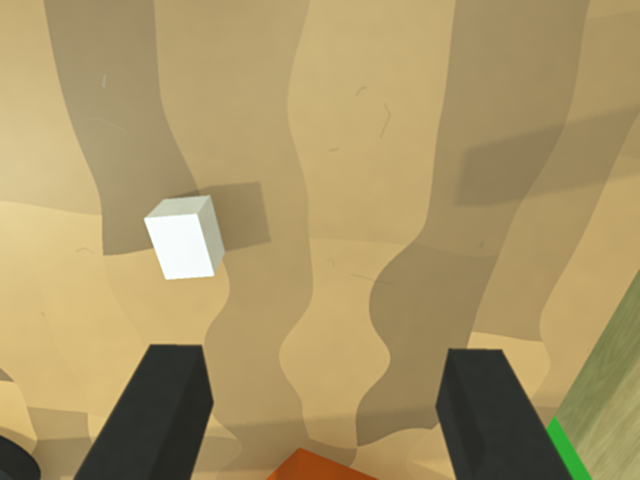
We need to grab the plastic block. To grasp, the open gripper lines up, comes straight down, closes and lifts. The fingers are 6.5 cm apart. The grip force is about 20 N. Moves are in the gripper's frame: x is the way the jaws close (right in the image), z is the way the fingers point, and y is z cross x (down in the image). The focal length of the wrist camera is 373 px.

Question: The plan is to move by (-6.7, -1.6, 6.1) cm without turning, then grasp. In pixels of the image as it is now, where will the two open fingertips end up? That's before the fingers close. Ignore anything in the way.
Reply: (81, 222) and (240, 224)

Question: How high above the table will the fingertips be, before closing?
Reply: 2.2 cm

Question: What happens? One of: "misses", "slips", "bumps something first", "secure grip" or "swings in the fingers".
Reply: misses

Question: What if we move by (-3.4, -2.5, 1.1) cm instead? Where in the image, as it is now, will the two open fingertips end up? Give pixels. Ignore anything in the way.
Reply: (85, 275) and (320, 278)

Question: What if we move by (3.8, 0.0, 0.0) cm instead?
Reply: (343, 374) and (577, 378)

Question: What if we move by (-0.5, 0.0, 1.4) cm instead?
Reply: (205, 337) and (412, 340)

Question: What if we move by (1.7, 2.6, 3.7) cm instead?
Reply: (285, 345) and (447, 348)

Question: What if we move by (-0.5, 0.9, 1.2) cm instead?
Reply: (206, 362) and (409, 365)

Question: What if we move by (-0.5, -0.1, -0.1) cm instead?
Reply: (191, 373) and (424, 377)

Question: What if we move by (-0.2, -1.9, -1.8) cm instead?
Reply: (165, 375) and (467, 380)
